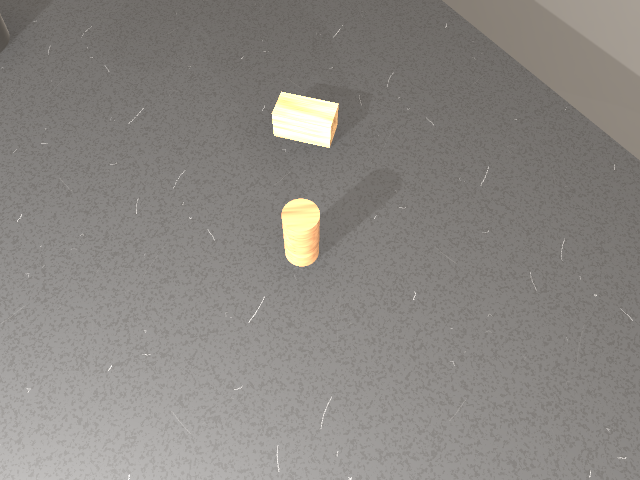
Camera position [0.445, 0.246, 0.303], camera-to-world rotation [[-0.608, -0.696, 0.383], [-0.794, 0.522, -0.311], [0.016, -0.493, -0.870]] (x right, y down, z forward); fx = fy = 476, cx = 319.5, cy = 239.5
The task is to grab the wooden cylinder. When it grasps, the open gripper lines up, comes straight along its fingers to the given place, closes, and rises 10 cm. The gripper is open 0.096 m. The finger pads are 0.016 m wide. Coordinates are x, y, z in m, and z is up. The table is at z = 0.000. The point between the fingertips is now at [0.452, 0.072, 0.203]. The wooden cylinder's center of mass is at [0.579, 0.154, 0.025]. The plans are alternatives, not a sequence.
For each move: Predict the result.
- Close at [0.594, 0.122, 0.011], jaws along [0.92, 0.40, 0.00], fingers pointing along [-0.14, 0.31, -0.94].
The fingers miss it, and close on air.
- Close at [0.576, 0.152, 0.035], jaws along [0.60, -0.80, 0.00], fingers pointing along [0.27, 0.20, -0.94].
It's held firmly, and lifts cleanly.
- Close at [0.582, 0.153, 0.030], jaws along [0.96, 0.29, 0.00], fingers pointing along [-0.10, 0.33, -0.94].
It's held firmly, and lifts cleanly.
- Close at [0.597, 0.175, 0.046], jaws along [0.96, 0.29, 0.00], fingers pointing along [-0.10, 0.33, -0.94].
A finger catches its edge, and pushes it aside.
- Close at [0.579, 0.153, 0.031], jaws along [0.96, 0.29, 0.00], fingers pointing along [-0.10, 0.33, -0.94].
It's held firmly, and lifts cleanly.
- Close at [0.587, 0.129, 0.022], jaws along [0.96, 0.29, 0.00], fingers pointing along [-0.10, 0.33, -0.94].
The fingers miss it, and close on air.
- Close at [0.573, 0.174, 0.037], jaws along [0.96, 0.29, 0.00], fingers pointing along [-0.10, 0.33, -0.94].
It slips out as the fingers close.
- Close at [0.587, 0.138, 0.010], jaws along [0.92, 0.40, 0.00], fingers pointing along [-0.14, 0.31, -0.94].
A finger catches its edge, and pushes it aside.
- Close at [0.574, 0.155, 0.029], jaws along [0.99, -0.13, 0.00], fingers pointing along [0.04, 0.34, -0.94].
It's held firmly, and lifts cleanly.
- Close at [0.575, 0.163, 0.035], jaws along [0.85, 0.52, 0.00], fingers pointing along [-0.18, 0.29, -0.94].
It's held firmly, and lifts cleanly.
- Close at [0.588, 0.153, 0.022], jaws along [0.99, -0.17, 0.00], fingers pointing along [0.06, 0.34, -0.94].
It's held firmly, and lifts cleanly.
